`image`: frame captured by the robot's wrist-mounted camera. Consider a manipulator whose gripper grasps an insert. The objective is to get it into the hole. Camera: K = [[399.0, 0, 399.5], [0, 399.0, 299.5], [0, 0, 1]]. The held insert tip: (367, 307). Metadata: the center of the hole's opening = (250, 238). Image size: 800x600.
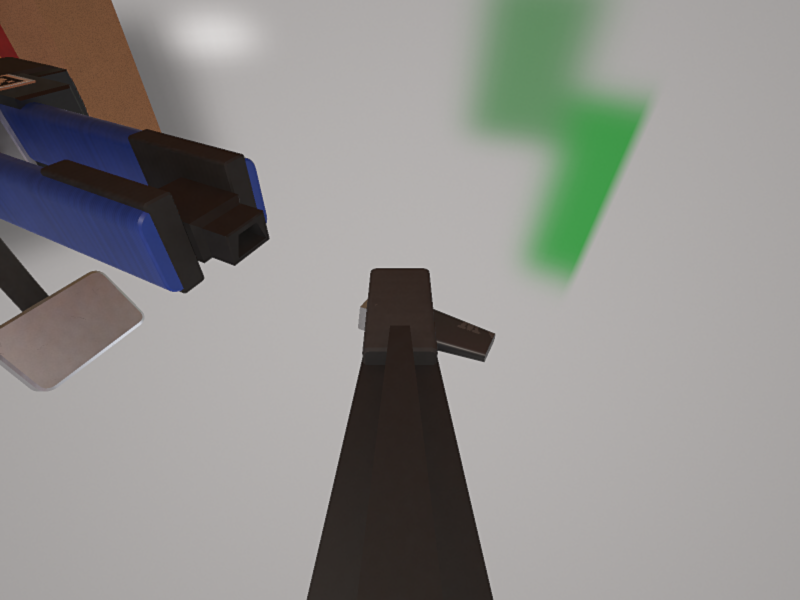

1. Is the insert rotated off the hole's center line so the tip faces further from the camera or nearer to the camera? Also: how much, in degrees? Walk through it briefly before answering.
If it were straight, the insert would be seen about 68° from end-on
It's seen about 65° from end-on
Its tail end leans 68 - 65 = 3° nearer to the camera, so its tip points further from the camera
=> further, 3°
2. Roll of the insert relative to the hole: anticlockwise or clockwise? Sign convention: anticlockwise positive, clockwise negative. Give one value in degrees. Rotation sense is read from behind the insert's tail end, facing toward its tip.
-3
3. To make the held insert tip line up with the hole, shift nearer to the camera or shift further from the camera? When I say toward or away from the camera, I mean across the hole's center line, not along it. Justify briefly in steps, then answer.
Tip at (367, 307), hole at (250, 238)
Gap along the axis ≈ 35.8 mm
Pushed straight in, it lands at (248, 263)
Its miss has a component of 6.5 px further from the camera
Scale that way ≈ 2.63 px/mm
Offset = 6.5 / 2.63 = 2.5 mm
=> nearer
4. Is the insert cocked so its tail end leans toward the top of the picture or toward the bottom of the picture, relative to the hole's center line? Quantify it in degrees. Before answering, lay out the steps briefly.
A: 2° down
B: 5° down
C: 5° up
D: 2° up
Tip at (367, 307)
20 mm back along its center line: (446, 333)
If it were straight, that would be at (446, 337)
The difference has a component of 3.4 px toward the top of the picture
At about 4.58 px/mm, that's 3.4 / 4.58 = 0.7 mm
Its tail end leans asin(0.7 / 20) = 2° that way, so its tip points toward the bottom of the picture
=> D
